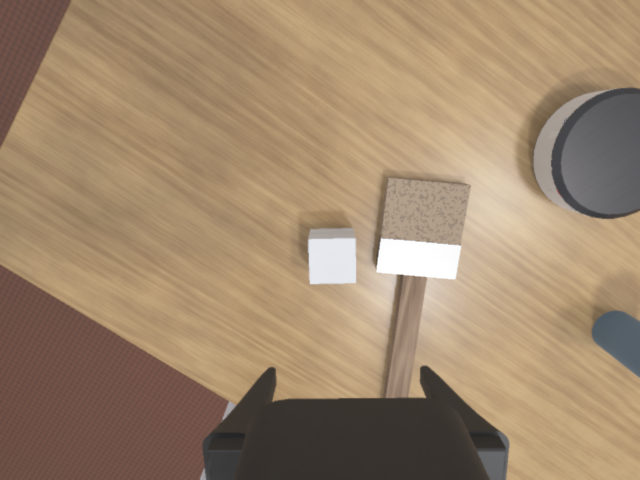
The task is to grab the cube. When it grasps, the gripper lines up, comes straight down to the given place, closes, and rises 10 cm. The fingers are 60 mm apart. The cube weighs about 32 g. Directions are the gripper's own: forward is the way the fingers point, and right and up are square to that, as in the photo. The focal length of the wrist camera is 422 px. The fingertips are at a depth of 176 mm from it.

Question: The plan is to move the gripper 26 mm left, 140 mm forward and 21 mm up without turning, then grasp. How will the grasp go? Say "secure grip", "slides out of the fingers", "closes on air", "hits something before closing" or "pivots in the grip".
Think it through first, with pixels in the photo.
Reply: Open fingertips: (262, 244) and (344, 243)
Their height above the table: 21 mm
Way in: a finger hits the cube at (346, 252).
Answer: hits something before closing

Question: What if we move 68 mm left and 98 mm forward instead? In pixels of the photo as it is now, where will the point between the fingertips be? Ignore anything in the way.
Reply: (236, 292)

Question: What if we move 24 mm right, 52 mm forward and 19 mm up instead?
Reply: (388, 287)

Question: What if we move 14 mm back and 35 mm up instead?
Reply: (348, 309)

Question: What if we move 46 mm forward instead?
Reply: (344, 326)

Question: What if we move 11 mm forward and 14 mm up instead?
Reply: (346, 333)

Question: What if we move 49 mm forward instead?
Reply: (343, 324)

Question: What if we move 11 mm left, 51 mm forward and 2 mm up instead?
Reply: (322, 319)

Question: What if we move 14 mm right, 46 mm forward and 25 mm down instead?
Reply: (371, 368)
